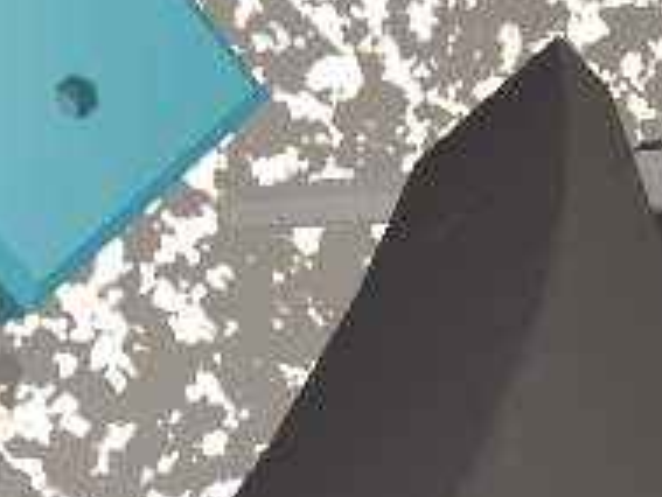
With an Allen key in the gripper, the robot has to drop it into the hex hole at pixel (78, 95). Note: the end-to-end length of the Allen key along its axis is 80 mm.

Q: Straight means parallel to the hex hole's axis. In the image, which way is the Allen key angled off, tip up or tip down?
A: Tip up
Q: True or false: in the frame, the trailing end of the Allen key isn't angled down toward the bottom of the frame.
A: False
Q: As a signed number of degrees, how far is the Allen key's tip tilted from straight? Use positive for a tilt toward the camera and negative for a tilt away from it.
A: -3°
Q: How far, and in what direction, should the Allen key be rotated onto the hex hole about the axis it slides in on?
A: 10 degrees clockwise
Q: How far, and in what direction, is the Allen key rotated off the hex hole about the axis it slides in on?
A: 10 degrees counterclockwise
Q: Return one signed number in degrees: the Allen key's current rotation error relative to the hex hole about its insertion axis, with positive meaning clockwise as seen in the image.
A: -10
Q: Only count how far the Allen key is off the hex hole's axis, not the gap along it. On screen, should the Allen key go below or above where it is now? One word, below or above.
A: above
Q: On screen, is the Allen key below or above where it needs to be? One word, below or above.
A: below
